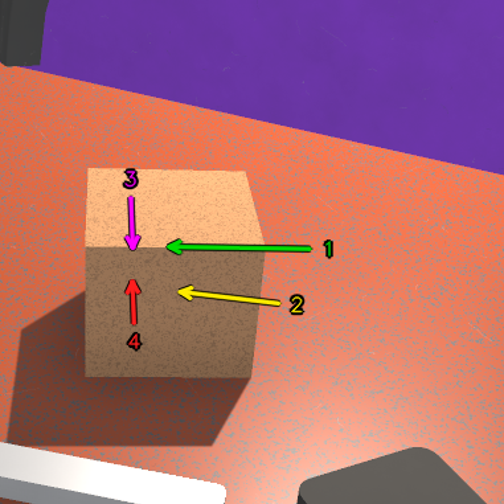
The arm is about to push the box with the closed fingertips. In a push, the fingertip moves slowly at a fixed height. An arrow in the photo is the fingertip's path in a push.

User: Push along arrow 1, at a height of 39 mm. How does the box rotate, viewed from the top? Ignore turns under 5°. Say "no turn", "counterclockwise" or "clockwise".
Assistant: counterclockwise
